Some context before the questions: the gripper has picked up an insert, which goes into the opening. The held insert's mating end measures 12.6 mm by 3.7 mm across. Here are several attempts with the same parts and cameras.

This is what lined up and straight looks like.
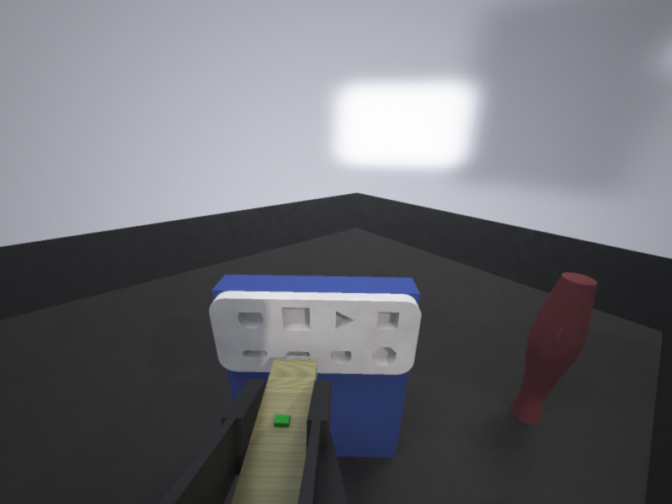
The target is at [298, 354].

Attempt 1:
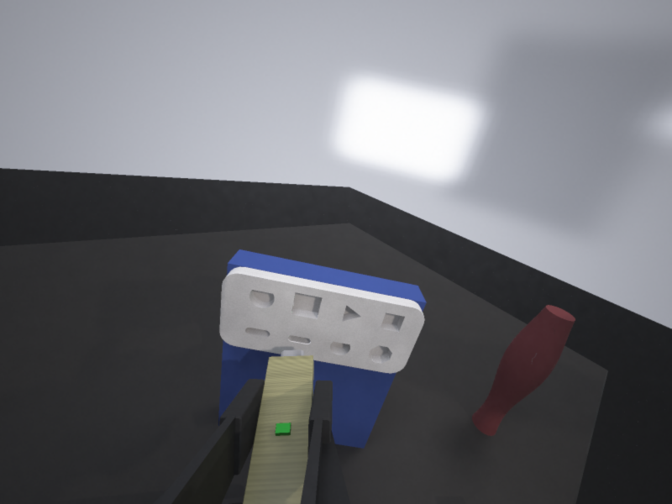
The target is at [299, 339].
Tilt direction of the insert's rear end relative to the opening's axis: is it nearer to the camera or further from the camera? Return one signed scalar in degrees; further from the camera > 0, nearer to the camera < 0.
9

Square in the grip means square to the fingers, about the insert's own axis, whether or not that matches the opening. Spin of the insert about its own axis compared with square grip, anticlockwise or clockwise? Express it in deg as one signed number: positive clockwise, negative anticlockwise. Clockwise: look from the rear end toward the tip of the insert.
0

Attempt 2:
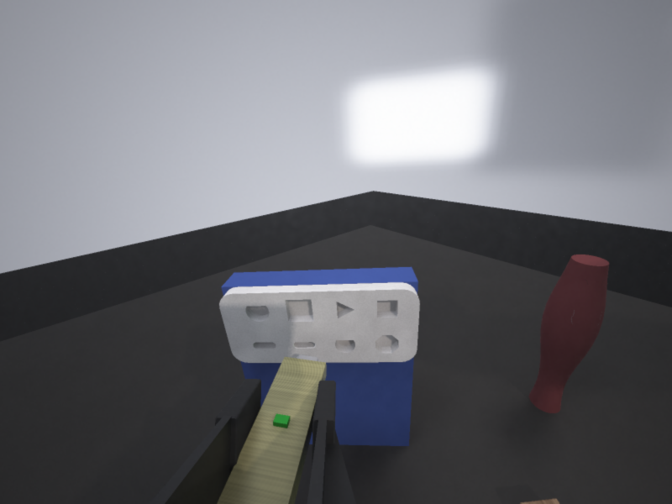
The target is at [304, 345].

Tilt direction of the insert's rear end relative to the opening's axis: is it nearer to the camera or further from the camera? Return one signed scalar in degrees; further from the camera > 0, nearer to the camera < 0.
2

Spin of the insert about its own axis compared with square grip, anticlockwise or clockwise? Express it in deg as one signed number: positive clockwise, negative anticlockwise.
0

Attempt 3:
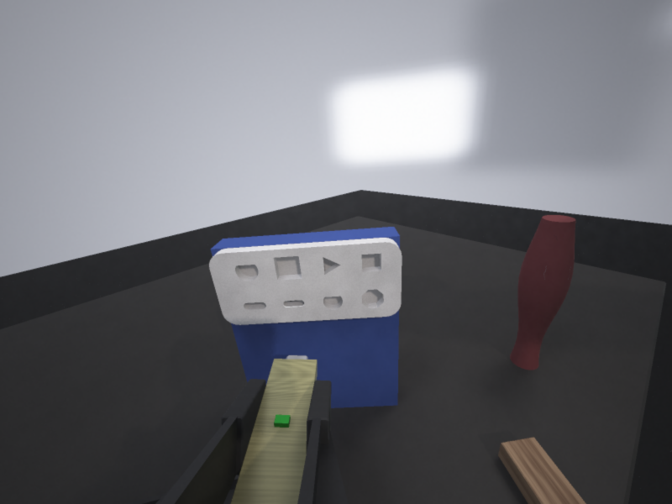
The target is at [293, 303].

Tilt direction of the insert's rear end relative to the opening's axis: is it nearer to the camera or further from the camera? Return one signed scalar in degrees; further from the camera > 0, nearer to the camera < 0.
0

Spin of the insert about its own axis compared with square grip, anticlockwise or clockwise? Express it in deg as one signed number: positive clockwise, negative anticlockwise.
0

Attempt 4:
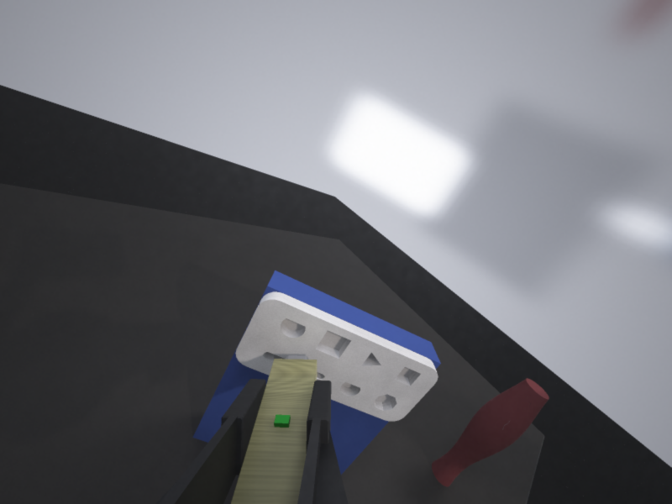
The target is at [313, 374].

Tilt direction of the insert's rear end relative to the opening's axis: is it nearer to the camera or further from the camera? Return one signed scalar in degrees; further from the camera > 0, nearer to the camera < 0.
0

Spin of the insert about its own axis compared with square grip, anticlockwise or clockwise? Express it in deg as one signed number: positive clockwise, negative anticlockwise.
0

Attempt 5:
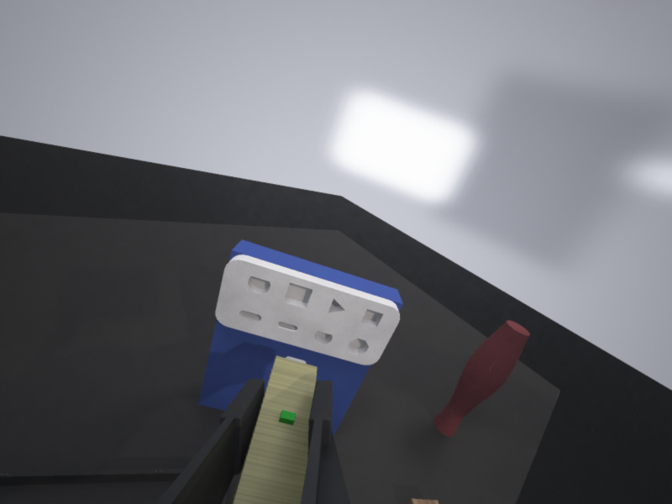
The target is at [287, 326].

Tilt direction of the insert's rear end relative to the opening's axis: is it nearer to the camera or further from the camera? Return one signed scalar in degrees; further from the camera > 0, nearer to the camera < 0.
-5

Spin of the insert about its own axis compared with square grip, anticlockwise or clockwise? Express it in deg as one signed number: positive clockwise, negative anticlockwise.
19

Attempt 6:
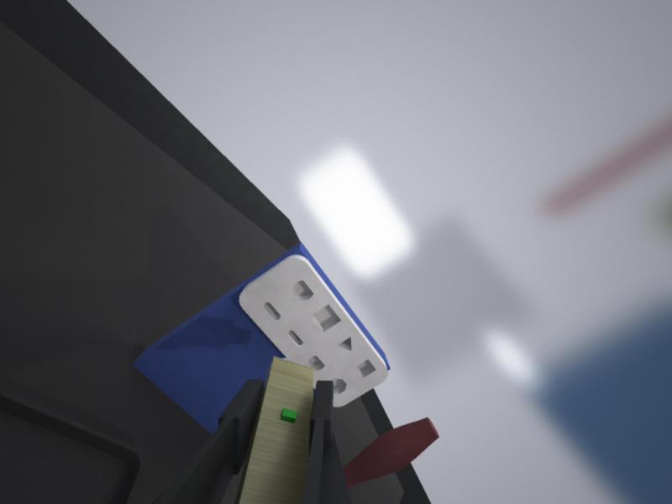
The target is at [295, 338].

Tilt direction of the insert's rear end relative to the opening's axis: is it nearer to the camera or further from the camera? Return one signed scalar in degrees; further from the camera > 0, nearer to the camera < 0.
-1

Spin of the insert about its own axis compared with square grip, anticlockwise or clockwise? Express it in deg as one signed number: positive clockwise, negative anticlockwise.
22

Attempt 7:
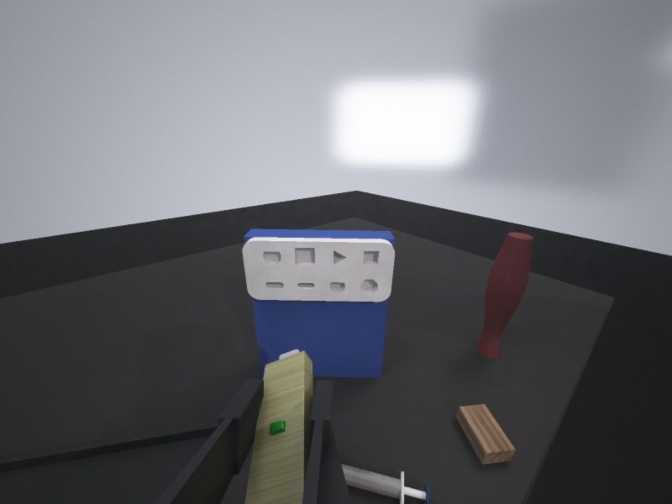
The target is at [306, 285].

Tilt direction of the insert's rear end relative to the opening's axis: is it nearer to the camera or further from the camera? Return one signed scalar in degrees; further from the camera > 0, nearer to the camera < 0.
5

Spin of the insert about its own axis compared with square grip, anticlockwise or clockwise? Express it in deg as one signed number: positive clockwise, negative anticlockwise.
-23
